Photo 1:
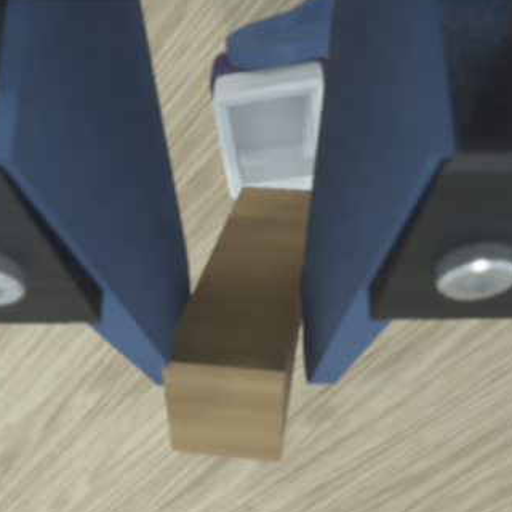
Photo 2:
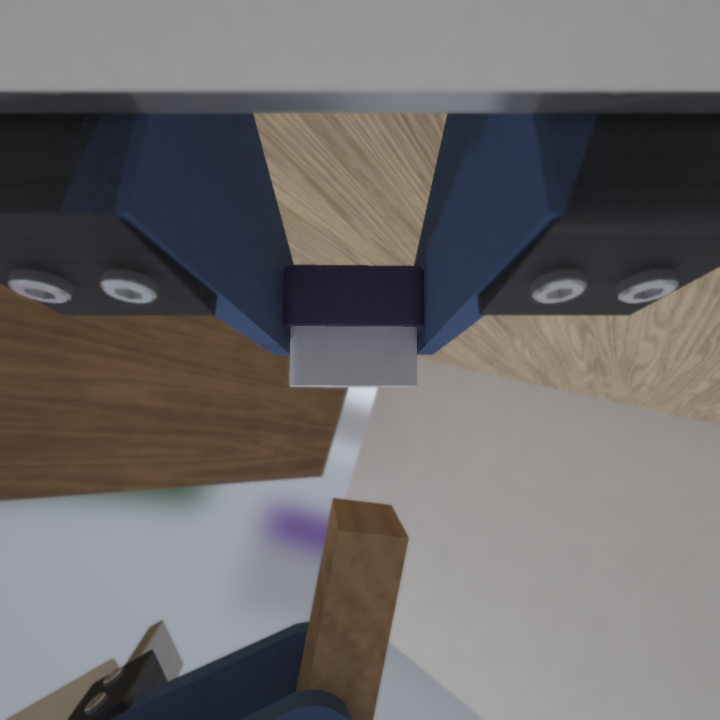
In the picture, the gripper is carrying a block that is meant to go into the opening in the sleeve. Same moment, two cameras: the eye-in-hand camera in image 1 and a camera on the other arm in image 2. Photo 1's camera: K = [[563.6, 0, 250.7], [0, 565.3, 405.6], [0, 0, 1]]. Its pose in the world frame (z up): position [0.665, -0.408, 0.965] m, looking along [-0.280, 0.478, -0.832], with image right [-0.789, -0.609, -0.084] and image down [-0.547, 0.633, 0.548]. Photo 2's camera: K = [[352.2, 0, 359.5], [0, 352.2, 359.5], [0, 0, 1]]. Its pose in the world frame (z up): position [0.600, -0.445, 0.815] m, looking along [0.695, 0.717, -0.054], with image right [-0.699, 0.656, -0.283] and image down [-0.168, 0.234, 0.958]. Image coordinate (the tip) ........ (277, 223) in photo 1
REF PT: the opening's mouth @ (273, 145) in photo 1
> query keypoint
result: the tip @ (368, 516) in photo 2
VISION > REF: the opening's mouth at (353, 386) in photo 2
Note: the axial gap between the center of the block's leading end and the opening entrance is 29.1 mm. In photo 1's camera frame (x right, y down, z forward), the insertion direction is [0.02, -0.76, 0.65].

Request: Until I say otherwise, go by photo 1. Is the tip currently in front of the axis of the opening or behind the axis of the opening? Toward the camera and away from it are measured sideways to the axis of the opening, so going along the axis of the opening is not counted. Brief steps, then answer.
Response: Photo 1: tip at (277, 223), opening at (273, 145)
Photo 2: tip at (368, 516), opening at (353, 386)
Let g be the gap along the axis, d the offset away from photo 1's camera, and s the offset to the right in photo 1
s ≈ 0.7 mm
In photo 1 it looks 15.1 mm out along the axis: 0.41 g + 0.91 d = 15.1
In photo 2 it looks 29.1 mm out along the axis: 1.0 g + 0.01 s = 29.1
Solving: g = 29.1 mm, d = 3.5 mm
=> Behind

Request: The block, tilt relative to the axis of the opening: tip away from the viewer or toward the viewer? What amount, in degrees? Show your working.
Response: If it were straight, the block would be seen about 31° from end-on
It's seen about 22° from end-on
Its tail end leans 31 - 22 = 9° toward the viewer, so its tip points away from the viewer
=> Away, 9°

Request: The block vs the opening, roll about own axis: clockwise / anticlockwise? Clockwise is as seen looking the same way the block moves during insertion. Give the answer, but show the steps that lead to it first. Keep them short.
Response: Across its tip, its midline runs from (242, 221) to (312, 225)
Matched to the opening, that would run from (242, 226) to (312, 220)
So it's rolled about 9° clockwise
=> Clockwise

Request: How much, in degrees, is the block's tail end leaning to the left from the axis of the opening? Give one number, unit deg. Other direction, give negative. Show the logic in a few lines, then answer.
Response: Tip at (277, 223)
50 mm back along its center line: (239, 357)
If it were straight, that would be at (279, 401)
The difference has a component of 38.2 px to the left
At about 6.69 px/mm, that's 38.2 / 6.69 = 5.7 mm
Its tail end leans asin(5.7 / 50) = 7° that way, so its tip points to the right
=> 7

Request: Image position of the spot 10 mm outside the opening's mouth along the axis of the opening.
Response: (273, 165)

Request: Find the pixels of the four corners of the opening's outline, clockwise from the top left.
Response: (226, 109), (311, 95), (317, 178), (240, 188)

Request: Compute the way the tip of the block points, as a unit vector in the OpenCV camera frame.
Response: [0.14, -0.63, 0.76]

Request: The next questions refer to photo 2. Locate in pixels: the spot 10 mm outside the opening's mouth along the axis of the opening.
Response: (353, 430)

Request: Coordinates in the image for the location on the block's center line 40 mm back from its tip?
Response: (335, 686)

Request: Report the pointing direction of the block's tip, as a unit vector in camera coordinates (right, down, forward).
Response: [0.19, -0.98, -0.02]

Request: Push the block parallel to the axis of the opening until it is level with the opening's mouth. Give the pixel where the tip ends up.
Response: (368, 386)

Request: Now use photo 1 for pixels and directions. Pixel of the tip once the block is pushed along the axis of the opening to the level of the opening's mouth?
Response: (276, 158)

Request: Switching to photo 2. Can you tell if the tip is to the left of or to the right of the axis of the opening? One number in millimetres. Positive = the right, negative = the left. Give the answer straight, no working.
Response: 3.4
